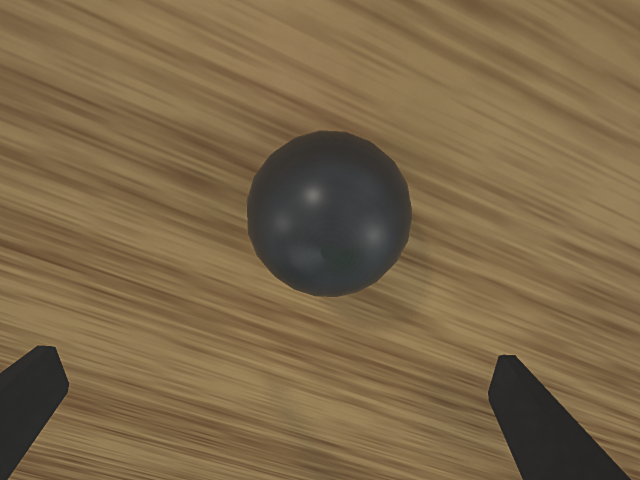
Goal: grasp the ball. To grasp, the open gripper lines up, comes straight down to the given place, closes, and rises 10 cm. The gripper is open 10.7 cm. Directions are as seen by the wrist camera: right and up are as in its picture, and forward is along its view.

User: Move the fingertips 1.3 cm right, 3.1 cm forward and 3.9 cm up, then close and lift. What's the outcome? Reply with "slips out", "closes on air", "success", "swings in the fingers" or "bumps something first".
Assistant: success

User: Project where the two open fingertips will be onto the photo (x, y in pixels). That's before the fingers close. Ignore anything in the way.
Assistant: (165, 216) and (488, 222)

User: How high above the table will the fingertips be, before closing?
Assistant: 3.3 cm

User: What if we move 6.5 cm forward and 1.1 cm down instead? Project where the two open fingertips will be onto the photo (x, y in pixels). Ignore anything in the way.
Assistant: (169, 339) and (421, 344)
